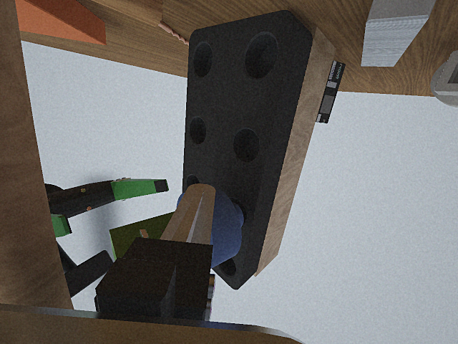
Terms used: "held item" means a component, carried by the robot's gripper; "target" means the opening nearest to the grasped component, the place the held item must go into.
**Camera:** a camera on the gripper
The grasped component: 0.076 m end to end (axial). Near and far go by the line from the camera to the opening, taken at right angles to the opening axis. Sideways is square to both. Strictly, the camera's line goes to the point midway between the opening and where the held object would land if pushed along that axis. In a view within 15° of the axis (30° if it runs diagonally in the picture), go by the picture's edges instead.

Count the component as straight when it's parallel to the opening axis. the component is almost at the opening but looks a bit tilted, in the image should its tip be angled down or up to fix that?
its tip should be angled up.

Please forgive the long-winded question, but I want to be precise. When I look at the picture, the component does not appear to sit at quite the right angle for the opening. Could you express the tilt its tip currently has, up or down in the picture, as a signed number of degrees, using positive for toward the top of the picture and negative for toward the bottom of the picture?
-6°

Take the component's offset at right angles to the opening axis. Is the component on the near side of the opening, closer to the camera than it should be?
Yes

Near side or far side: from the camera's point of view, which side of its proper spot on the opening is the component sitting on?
Near side

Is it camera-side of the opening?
Yes.

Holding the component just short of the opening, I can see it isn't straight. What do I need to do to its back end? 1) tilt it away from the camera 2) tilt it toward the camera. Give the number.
2

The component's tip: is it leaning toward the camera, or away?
toward

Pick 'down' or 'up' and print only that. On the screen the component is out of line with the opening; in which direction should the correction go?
up
